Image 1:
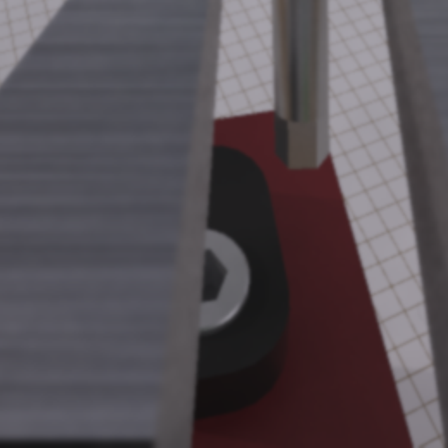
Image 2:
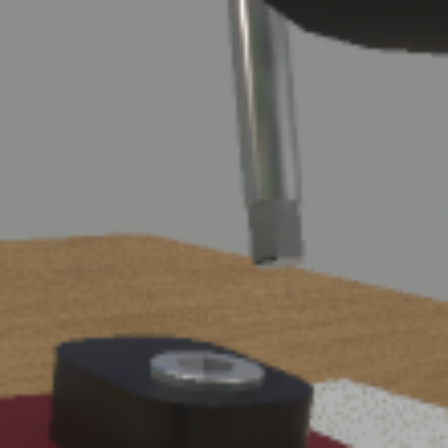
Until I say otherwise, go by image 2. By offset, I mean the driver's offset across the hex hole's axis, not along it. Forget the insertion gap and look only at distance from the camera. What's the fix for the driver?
Move it toward the camera.

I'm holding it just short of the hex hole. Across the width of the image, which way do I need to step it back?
To the left.

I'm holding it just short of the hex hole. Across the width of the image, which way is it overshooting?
To the right.

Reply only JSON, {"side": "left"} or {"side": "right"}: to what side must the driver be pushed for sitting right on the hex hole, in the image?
{"side": "left"}

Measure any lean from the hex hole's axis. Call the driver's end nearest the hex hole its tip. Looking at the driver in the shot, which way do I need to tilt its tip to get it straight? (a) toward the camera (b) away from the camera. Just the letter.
b

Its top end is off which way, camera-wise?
Away from the camera.

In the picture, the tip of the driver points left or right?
right

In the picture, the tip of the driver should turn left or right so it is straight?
left
